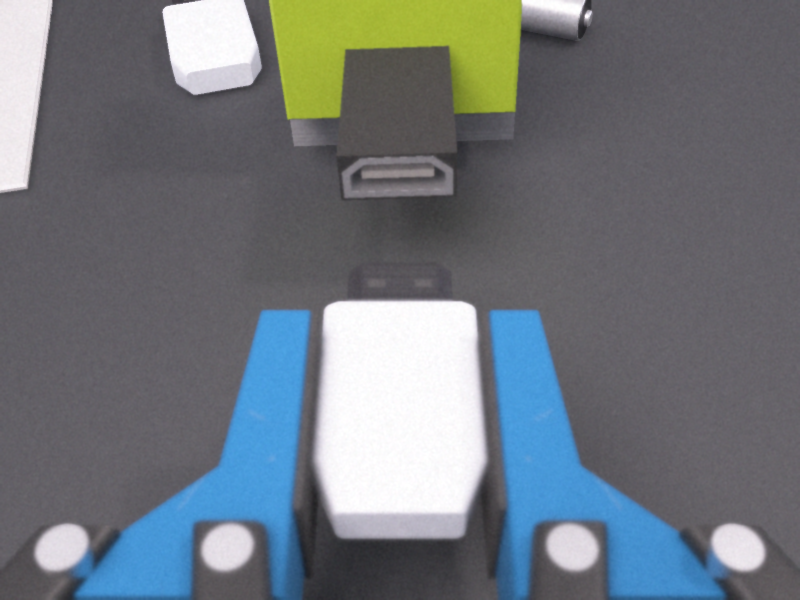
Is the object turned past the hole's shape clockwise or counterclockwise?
clockwise
